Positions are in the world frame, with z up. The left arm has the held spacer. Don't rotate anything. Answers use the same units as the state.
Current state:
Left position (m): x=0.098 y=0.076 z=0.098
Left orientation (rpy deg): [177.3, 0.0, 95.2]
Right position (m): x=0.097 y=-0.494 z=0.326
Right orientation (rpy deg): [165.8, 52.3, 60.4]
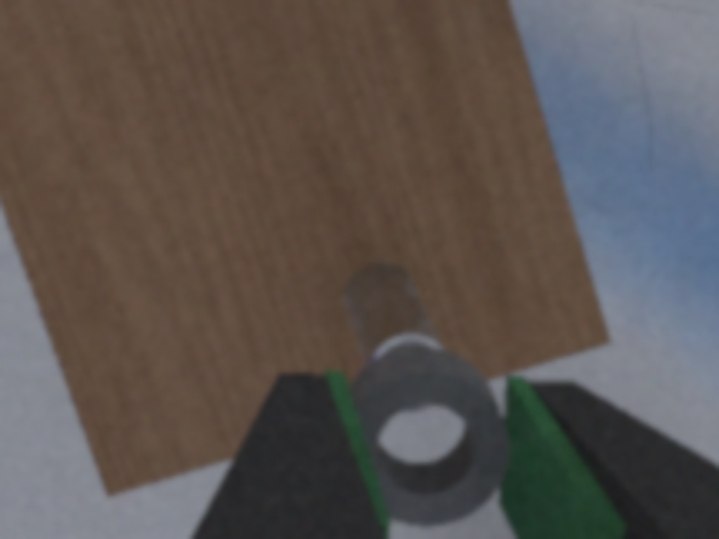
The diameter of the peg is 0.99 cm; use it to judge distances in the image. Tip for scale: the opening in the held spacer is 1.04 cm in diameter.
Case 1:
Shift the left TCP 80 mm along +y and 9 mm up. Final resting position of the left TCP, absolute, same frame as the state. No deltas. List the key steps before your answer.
Now at x=0.098 y=0.076 z=0.098
Move by x=0.000 y=0.080 z=0.009
x: 0.098 + 0.000 = 0.098
y: 0.076 + 0.080 = 0.156
z: 0.098 + 0.009 = 0.107
Final answer: x=0.098 y=0.156 z=0.107
